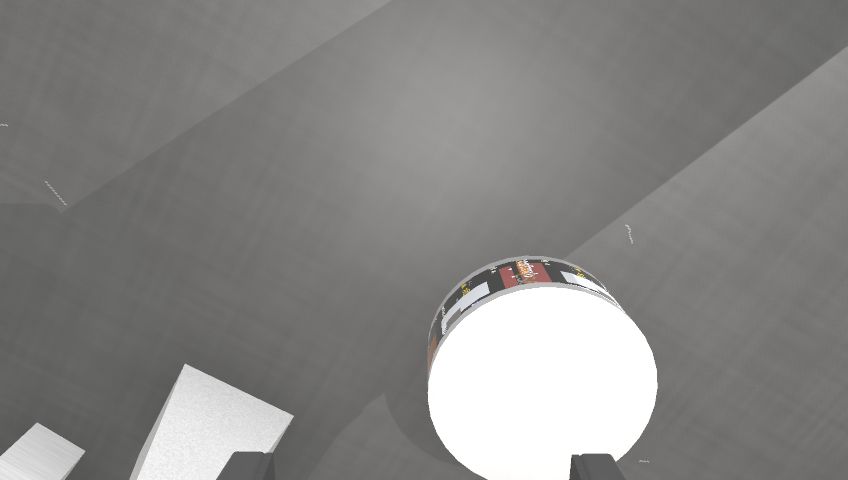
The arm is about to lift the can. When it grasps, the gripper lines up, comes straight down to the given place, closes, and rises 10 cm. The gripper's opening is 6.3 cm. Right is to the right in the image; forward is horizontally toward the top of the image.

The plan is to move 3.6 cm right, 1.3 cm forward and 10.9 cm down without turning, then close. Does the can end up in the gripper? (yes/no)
no
